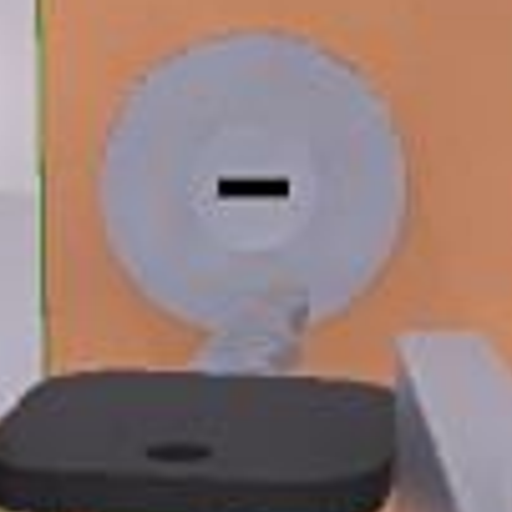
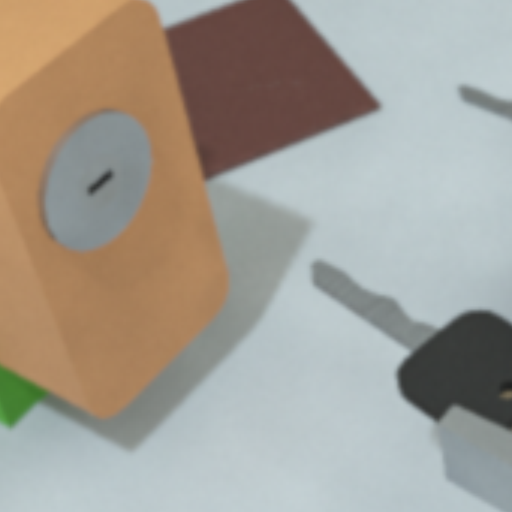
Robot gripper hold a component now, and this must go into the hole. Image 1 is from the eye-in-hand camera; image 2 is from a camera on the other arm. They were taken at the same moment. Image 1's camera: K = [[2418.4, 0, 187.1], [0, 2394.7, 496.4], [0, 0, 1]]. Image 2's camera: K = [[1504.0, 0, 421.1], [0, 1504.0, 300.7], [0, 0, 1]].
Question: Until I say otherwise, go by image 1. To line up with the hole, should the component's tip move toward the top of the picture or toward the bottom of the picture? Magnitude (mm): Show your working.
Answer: Tip at (295, 295), hole at (252, 188)
Gap along the axis ≈ 56.7 mm
Pushed straight in, it lands at (271, 175)
Its miss has a component of 13.1 px toward the top of the picture
Scale that way ≈ 9.75 px/mm
Offset = 13.1 / 9.75 = 1.3 mm
=> down, 1.3 mm
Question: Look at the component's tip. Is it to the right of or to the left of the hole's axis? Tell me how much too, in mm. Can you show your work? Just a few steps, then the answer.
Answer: Tip at (295, 295), hole at (252, 188)
Gap along the axis ≈ 56.7 mm
Pushed straight in, it lands at (271, 175)
Its miss has a component of 18.6 px to the right
Scale that way ≈ 9.91 px/mm
Offset = 18.6 / 9.91 = 1.9 mm
=> right, 1.9 mm
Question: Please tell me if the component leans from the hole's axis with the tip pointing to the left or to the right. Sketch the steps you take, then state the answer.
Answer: Tip at (295, 295)
50 mm back along its center line: (182, 470)
If it were straight, that would be at (331, 477)
The difference has a component of 149.3 px to the left
At about 16.98 px/mm, that's 149.3 / 16.98 = 8.8 mm
Its back end leans asin(8.8 / 50) = 10° that way, so its tip points to the right
=> right
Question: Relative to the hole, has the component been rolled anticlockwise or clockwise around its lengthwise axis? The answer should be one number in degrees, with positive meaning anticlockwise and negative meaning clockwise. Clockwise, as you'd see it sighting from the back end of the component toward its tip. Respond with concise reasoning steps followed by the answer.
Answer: Across its tip, its midline runs from (282, 294) to (308, 295)
Matched to the hole, that would run from (282, 294) to (308, 295)
So it's rolled about 0°
=> 0
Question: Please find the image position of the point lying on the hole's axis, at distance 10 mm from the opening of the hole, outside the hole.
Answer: (255, 205)
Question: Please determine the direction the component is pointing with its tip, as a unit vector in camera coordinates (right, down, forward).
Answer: [0.18, -0.29, 0.94]
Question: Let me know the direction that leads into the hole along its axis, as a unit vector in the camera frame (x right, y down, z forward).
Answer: [0.00, -0.30, 0.96]
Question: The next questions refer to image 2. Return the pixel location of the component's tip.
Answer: (315, 265)
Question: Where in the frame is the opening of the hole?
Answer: (100, 182)
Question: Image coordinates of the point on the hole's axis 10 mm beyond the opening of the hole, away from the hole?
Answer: (134, 197)
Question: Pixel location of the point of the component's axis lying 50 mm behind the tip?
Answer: (504, 391)
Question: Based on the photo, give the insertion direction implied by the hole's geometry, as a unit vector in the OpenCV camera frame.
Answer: [-0.82, -0.36, 0.45]
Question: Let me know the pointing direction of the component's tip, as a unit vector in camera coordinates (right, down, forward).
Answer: [-0.71, -0.46, 0.54]
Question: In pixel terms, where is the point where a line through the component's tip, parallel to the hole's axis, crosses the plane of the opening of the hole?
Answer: (104, 172)
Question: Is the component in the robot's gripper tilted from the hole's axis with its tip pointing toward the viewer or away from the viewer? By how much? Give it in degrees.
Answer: away, 6°
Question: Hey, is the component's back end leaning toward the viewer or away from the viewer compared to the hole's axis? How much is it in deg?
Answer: toward, 6°
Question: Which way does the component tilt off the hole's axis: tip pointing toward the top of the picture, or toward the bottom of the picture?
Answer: up
